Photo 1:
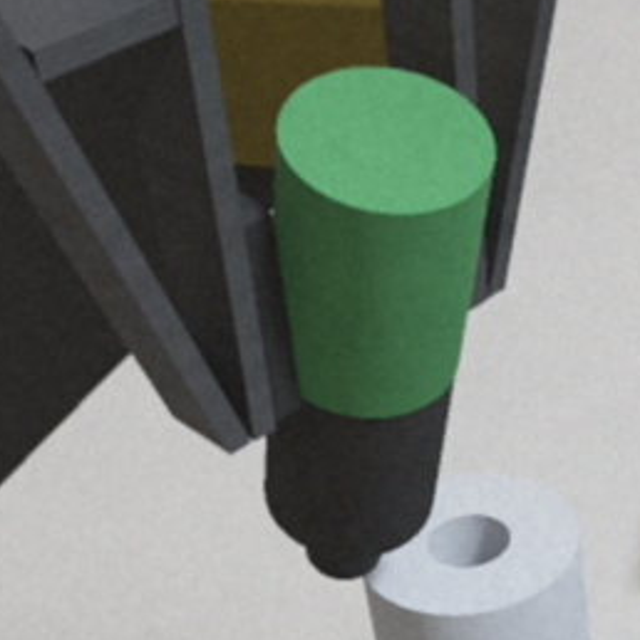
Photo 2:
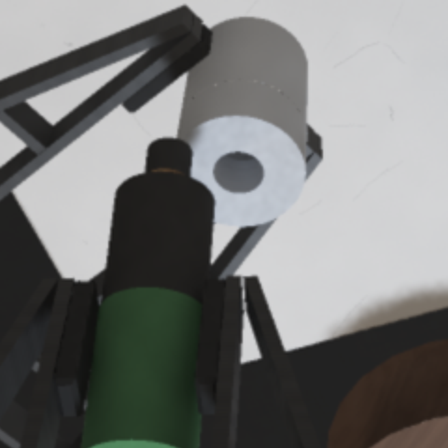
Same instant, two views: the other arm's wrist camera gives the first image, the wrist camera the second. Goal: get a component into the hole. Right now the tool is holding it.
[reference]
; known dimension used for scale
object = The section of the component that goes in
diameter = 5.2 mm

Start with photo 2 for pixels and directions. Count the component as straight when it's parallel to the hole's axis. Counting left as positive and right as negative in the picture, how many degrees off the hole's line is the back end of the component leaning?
-2.8°
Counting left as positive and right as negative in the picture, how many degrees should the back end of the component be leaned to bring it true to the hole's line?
2.8°
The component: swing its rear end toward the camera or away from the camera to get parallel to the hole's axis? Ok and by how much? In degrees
toward, 19.4 deg
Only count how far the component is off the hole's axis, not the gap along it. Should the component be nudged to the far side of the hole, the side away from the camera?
Yes
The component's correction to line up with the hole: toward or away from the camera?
Away
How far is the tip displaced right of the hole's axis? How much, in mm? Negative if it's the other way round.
-8.1
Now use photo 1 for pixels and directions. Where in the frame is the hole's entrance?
(469, 540)
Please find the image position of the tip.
(343, 551)
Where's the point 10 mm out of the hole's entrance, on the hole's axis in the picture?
(451, 427)
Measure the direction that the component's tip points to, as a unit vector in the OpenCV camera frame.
[-0.23, 0.60, 0.77]
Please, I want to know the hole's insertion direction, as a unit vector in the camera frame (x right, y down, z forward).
[0.02, 0.78, 0.63]
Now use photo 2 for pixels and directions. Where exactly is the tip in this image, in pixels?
(170, 150)
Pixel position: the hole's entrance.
(238, 172)
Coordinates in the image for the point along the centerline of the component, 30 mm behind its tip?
(146, 391)
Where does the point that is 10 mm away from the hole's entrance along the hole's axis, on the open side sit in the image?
(233, 224)
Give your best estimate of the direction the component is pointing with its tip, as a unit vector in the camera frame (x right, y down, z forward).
[0.01, -0.78, 0.62]
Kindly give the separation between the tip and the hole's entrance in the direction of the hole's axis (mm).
1.8 mm
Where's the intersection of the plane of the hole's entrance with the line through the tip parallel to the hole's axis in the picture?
(171, 141)
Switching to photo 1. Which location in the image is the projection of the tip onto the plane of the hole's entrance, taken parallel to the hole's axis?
(347, 570)
